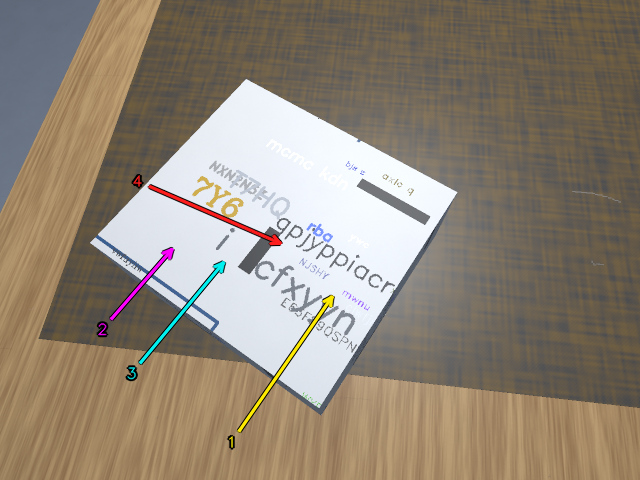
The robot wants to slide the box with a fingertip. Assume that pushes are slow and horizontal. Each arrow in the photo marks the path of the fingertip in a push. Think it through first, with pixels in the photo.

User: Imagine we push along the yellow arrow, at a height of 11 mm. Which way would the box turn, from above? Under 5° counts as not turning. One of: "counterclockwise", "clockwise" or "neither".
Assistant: Center of mass: (281, 238)
Path: (239, 430) to (331, 297)
Looking along the push, its line passes 38 mm right of the center of mass.
Pushing on the right turns it counterclockwise.
Answer: counterclockwise
